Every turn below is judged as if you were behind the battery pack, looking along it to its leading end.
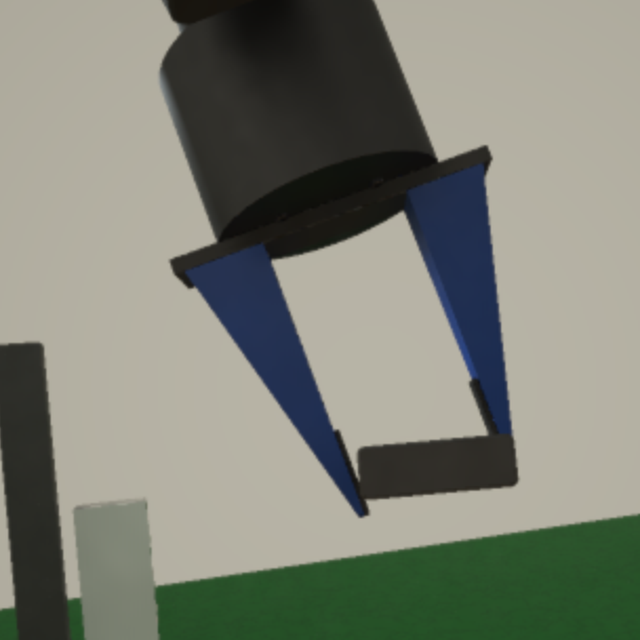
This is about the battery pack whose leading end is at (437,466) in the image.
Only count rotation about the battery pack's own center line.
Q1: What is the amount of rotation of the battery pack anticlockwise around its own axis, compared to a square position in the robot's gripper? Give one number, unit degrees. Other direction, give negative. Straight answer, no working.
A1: 15.4
